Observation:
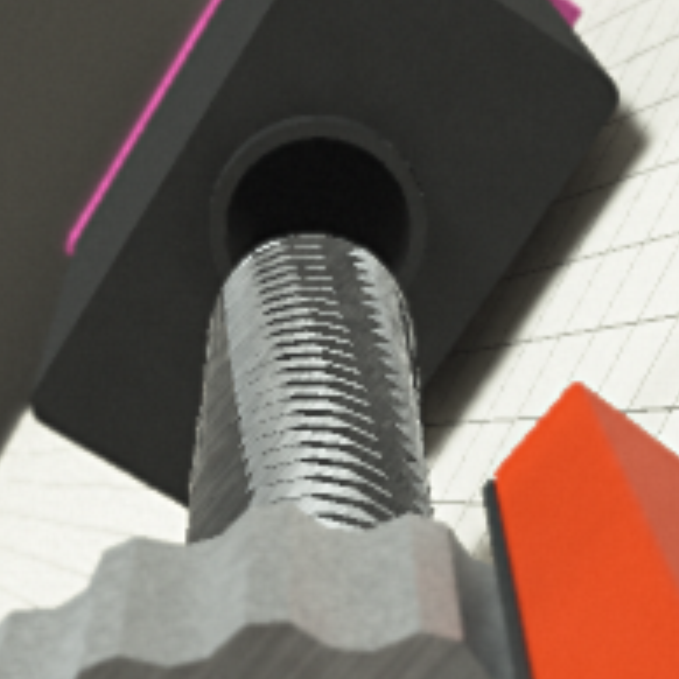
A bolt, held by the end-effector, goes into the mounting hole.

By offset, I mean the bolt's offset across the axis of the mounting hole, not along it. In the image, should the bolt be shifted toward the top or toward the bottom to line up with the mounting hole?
Toward the top

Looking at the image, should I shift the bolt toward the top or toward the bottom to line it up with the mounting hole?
Shift it toward the top of the image.

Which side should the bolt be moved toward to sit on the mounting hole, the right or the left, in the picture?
right

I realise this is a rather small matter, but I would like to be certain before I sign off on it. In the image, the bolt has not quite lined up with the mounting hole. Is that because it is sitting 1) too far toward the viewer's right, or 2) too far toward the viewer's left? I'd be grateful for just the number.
2

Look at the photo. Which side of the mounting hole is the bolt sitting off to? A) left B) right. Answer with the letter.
A

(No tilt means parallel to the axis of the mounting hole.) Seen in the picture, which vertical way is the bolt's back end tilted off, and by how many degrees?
Down, 2°
